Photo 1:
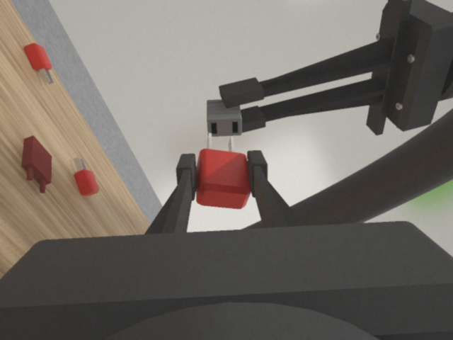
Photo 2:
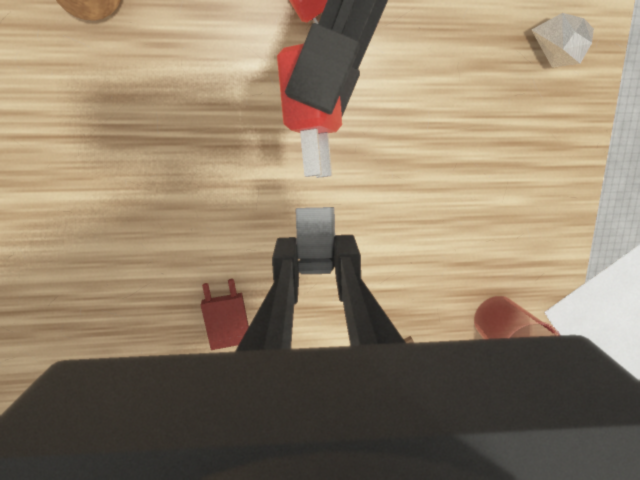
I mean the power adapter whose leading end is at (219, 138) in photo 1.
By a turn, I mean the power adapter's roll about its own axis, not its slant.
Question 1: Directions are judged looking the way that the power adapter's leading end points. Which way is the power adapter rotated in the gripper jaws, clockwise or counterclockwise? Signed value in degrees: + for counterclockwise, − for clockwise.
-14
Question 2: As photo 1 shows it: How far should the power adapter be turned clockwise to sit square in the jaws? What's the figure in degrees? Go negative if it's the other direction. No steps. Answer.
-14
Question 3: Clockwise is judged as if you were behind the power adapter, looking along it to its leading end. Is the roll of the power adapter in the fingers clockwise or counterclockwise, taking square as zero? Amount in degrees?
clockwise, 14°
